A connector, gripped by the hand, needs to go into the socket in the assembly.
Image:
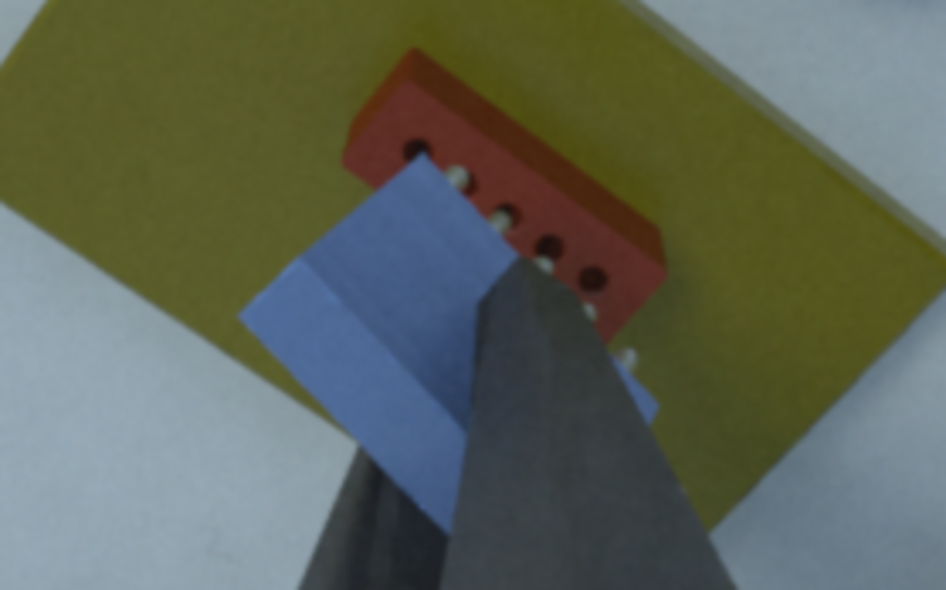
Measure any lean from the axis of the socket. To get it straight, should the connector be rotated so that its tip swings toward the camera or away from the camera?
Toward the camera
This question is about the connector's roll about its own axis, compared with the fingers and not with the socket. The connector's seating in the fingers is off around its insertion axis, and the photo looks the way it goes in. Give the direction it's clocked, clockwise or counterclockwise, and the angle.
clockwise, 7°
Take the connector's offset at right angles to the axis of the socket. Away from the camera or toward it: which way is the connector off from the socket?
toward
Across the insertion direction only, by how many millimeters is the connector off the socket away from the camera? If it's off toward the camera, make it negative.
-3.9 mm
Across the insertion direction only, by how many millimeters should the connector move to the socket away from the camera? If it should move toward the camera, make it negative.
+3.9 mm
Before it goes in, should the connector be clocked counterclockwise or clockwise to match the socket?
counterclockwise
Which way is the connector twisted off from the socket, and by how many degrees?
Clockwise, 6°
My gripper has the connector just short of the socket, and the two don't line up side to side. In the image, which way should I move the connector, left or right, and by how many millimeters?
Left, 3.1 mm
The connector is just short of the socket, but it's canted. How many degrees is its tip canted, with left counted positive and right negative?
-13°
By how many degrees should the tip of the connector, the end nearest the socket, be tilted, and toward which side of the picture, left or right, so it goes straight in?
13° to the left
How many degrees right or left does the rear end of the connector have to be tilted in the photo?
13° right.
